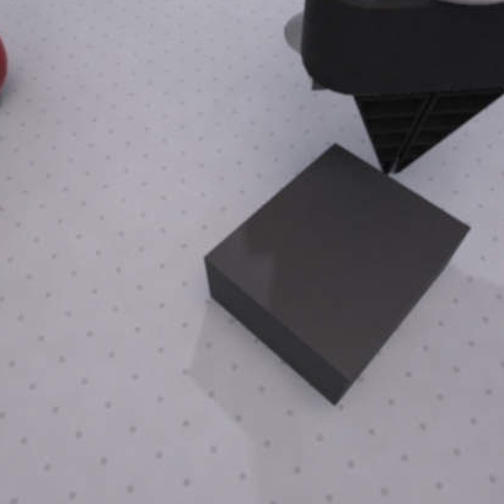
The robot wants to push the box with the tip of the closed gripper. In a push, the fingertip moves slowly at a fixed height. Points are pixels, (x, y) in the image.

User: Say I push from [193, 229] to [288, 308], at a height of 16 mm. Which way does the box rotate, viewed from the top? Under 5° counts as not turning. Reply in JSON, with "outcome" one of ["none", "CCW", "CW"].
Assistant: {"outcome": "CCW"}
